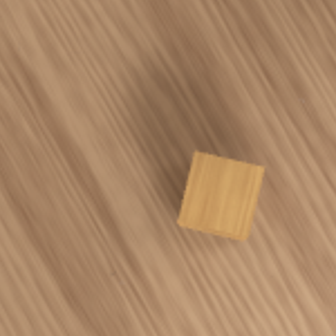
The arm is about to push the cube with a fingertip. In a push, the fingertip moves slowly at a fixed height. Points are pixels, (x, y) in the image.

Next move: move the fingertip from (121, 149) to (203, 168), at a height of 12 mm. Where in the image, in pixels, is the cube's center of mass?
(220, 197)

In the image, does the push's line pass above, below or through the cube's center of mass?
Above it

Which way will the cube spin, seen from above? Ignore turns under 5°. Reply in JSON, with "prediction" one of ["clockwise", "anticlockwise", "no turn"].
{"prediction": "clockwise"}
